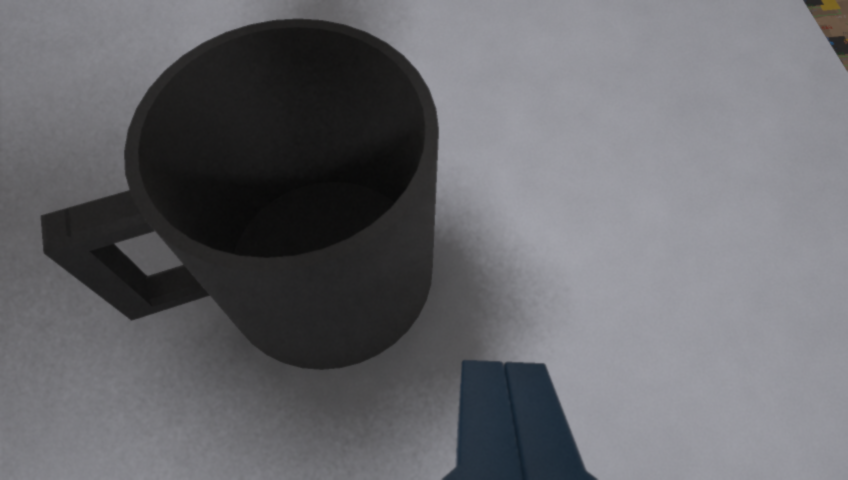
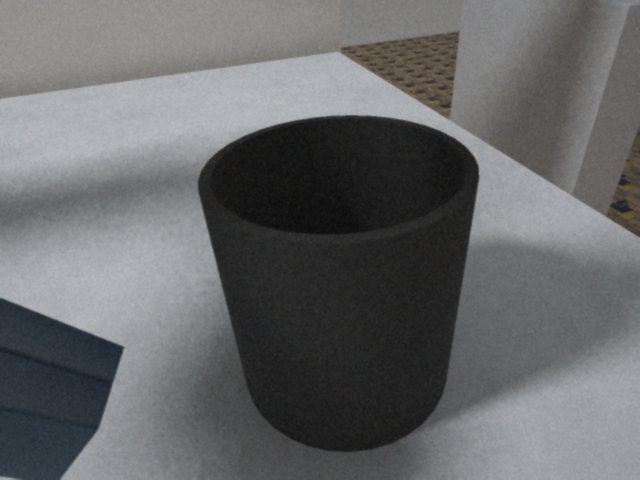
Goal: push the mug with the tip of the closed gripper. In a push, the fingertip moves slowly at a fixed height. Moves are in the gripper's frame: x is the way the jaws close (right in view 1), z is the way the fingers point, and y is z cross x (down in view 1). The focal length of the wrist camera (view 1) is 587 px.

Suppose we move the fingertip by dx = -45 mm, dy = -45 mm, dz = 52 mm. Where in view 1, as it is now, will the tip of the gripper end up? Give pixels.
(347, 160)

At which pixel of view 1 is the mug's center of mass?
(297, 227)

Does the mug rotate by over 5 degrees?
Yes
